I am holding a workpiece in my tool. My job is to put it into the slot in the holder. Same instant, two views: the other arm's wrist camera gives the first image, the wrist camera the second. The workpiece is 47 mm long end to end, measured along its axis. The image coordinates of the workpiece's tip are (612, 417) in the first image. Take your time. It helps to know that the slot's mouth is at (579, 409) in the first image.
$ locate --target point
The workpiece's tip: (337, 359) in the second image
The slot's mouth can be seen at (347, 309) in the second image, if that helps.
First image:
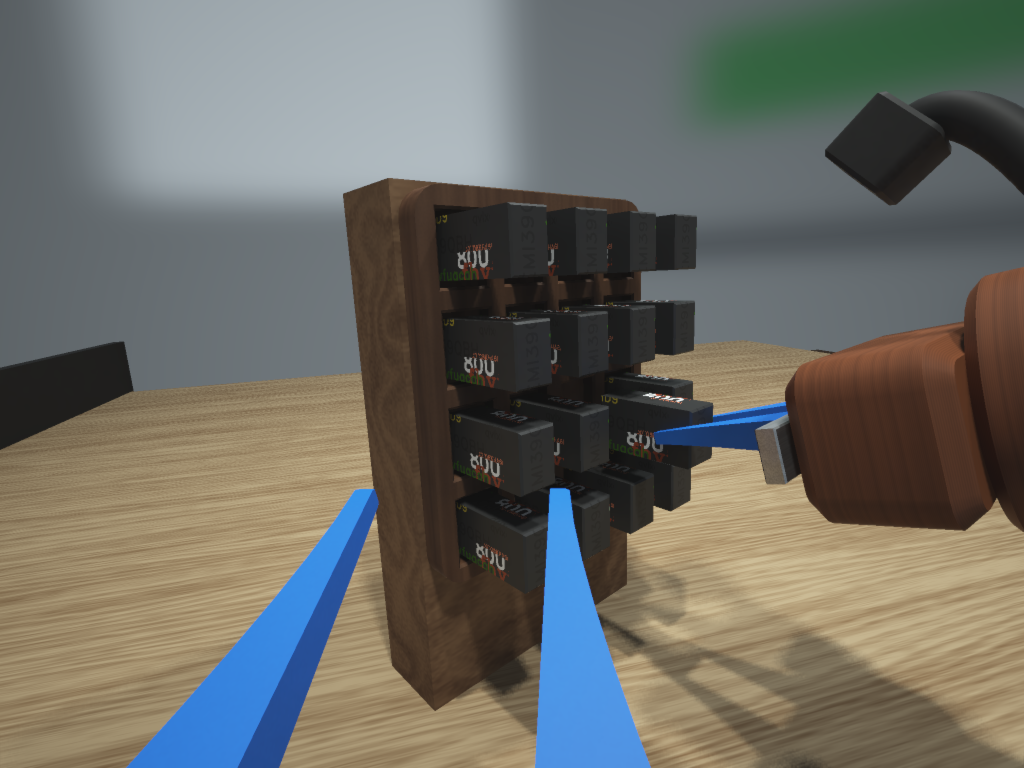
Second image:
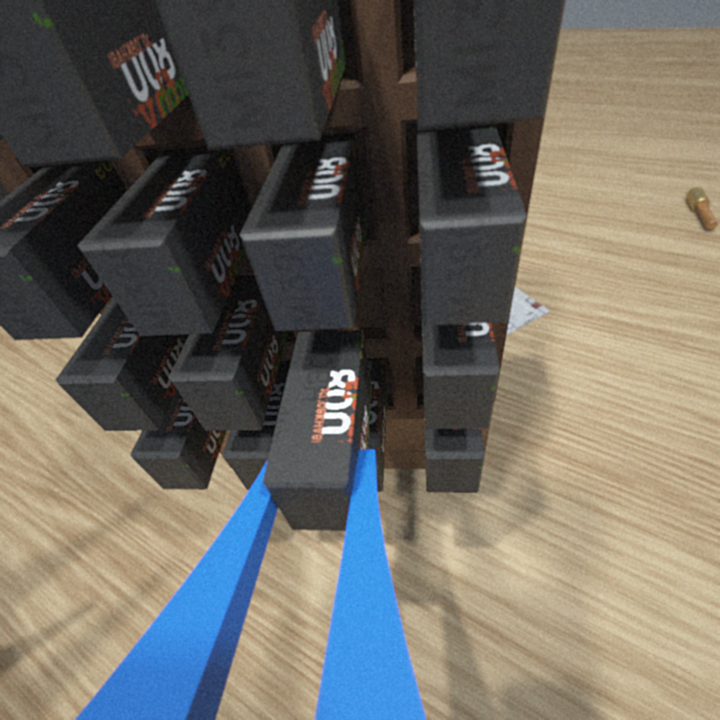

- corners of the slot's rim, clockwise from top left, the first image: (562, 383), (593, 376), (594, 432), (564, 442)
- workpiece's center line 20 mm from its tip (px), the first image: (647, 424)
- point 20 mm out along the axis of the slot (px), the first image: (610, 415)
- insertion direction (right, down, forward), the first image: [-0.66, -0.12, 0.74]
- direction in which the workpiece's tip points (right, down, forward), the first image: [-0.66, -0.12, 0.74]
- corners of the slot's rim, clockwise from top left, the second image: (303, 274), (378, 270), (386, 340), (321, 343)
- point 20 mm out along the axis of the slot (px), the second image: (341, 353)
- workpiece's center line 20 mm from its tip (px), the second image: (329, 414)
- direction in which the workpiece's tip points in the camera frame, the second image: [0.06, -0.74, 0.67]
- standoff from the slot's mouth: 22 mm
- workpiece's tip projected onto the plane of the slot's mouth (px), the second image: (344, 310)
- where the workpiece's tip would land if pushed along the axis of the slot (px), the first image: (578, 409)
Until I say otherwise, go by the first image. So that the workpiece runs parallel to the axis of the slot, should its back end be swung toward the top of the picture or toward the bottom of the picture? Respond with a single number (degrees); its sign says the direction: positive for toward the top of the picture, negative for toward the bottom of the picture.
0.0
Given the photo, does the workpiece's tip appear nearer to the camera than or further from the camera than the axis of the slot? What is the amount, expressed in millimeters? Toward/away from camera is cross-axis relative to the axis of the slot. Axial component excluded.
nearer, 1 mm
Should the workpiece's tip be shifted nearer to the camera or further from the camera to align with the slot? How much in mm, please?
further, 1 mm
